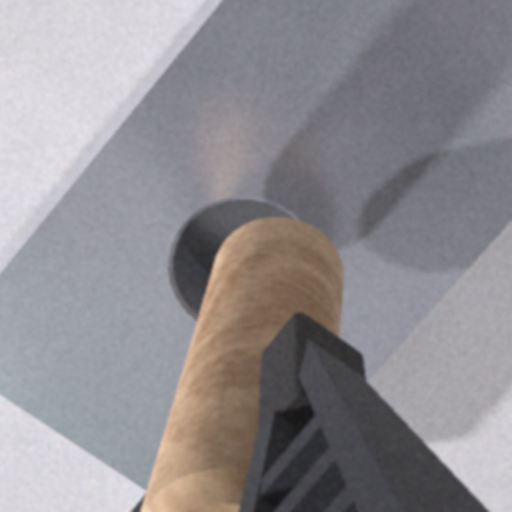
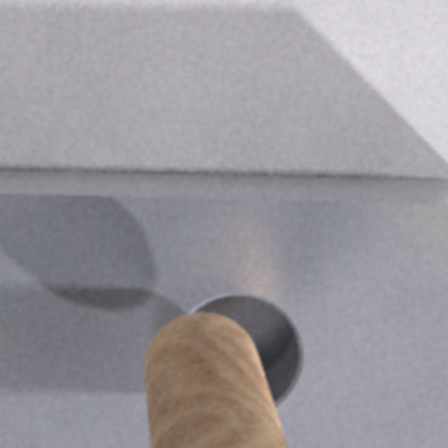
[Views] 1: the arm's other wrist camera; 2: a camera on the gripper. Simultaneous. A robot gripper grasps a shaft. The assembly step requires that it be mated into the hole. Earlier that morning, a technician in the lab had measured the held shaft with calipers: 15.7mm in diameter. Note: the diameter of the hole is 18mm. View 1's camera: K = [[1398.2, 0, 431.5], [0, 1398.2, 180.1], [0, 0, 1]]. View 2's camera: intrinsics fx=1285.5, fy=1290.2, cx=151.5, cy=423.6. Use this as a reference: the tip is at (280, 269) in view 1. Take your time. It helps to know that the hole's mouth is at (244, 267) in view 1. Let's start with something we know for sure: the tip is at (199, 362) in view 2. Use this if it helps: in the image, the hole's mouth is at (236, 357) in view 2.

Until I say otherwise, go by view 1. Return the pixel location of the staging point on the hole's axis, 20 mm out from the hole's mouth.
(239, 331)
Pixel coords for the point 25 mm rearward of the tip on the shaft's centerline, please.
(261, 370)
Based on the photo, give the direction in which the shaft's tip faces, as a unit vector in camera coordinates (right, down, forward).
[-0.02, -0.36, 0.93]
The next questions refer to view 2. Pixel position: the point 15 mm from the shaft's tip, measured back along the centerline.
(208, 403)
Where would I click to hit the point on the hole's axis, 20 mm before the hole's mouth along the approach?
(236, 405)
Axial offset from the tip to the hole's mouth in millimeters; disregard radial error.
8.1 mm
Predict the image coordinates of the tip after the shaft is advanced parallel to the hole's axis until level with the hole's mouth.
(201, 344)
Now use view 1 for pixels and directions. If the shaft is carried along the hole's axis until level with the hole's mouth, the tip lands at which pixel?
(280, 246)
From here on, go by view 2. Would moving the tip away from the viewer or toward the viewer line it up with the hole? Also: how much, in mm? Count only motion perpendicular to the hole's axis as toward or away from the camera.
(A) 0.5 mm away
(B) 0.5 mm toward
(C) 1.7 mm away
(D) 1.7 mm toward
C
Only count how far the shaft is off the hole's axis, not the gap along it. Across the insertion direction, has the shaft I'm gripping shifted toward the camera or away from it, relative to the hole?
It has shifted toward the camera.
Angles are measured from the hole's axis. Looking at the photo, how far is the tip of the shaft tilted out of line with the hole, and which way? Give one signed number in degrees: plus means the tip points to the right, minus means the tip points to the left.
-5.6°
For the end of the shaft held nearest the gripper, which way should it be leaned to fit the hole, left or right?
left
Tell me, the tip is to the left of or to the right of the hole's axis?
Left
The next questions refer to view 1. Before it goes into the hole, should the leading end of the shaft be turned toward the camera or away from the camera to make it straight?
away
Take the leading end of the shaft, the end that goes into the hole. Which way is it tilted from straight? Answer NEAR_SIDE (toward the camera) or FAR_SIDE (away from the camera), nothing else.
NEAR_SIDE
